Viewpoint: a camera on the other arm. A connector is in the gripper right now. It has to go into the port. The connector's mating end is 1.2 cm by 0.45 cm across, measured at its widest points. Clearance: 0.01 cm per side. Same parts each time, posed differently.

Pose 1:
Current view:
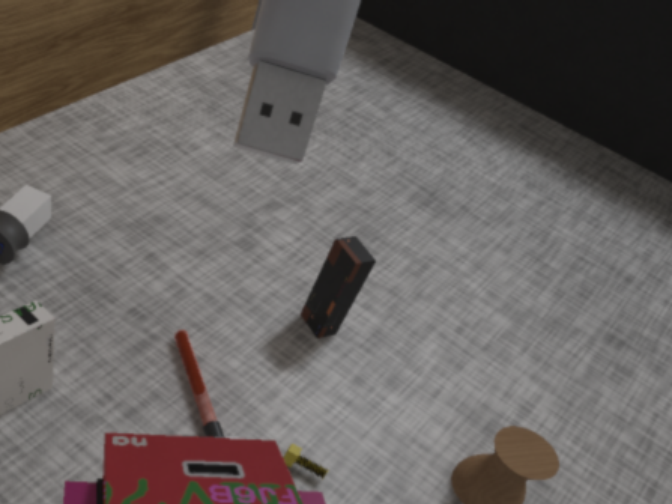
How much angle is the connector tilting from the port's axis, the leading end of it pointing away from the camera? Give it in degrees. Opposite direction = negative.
-13
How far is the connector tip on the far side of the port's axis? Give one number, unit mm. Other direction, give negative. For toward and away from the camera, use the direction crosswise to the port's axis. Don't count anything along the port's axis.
1.5
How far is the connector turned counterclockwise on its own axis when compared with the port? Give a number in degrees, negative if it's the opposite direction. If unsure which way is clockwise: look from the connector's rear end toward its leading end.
-1
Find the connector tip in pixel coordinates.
(267, 154)
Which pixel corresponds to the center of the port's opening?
(213, 469)
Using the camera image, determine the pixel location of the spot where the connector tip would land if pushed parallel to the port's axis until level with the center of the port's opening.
(212, 466)

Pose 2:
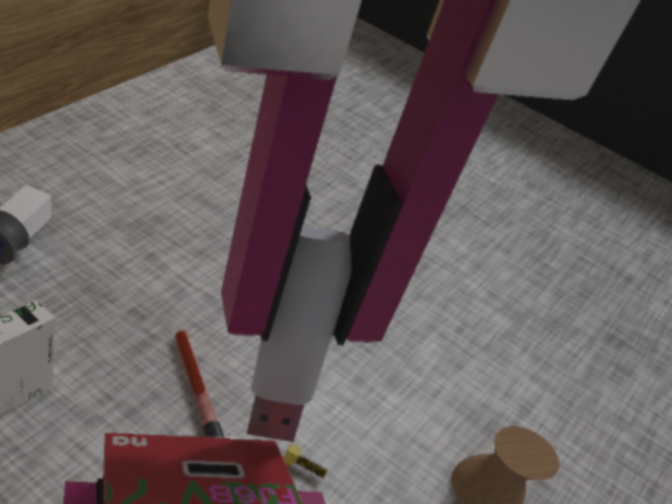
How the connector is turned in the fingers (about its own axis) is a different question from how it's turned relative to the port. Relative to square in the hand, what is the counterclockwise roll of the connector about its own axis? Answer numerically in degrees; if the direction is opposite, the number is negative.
-13
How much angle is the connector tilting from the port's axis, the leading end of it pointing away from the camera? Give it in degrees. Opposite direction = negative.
6
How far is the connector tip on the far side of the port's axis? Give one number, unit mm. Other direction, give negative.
17.5
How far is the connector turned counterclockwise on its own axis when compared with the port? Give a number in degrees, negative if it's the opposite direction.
-14
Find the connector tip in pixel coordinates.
(270, 434)
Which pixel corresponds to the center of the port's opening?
(213, 469)
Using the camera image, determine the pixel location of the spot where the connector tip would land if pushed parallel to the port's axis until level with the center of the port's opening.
(268, 444)

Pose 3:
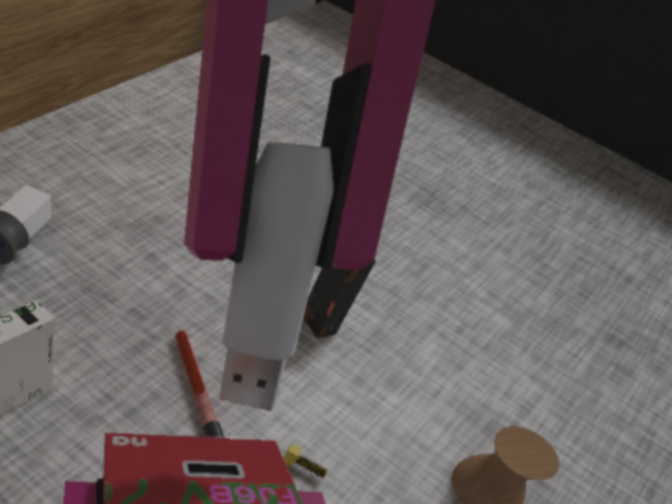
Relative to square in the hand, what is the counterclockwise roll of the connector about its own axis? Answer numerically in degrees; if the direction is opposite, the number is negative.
-26
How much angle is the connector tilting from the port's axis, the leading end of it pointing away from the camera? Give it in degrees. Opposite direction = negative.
0
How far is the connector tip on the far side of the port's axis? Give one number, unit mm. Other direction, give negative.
1.2
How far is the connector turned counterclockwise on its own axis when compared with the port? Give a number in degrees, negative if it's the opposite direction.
-26
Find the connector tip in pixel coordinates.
(247, 401)
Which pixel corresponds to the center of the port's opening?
(213, 469)
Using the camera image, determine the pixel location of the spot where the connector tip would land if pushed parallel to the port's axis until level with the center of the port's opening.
(233, 470)

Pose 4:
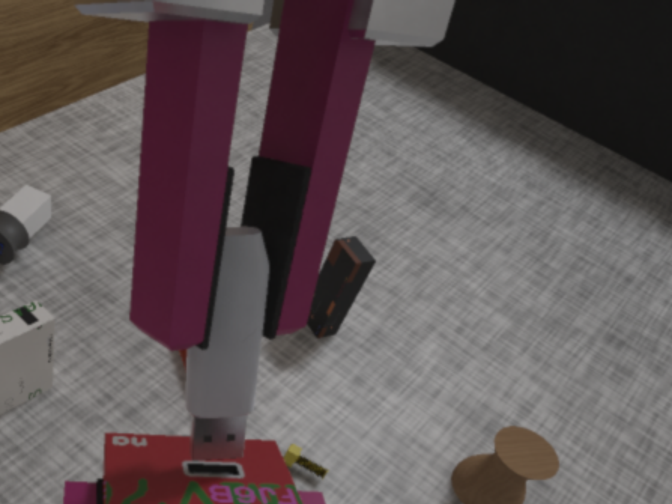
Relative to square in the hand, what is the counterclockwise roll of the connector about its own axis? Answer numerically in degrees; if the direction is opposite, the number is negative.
-25
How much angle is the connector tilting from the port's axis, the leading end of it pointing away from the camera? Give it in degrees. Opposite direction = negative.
1
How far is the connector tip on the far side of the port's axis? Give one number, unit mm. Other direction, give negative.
0.0
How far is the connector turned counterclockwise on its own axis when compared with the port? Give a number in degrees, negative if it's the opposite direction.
2
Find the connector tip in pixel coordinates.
(215, 455)
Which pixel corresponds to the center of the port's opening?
(213, 469)
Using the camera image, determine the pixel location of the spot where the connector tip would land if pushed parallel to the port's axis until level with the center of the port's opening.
(213, 469)

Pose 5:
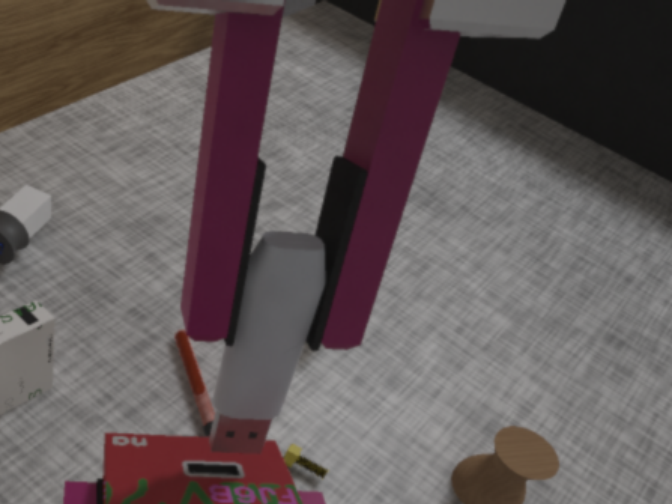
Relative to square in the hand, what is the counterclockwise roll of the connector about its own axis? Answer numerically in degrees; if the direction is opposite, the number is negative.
2
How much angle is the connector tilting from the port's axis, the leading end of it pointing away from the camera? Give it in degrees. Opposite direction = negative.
11
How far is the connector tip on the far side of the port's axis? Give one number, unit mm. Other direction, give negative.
2.5
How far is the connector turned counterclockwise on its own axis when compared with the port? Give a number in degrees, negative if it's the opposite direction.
2
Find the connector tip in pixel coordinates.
(234, 447)
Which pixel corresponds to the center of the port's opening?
(213, 469)
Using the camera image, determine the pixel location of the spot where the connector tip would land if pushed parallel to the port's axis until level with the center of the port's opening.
(230, 467)
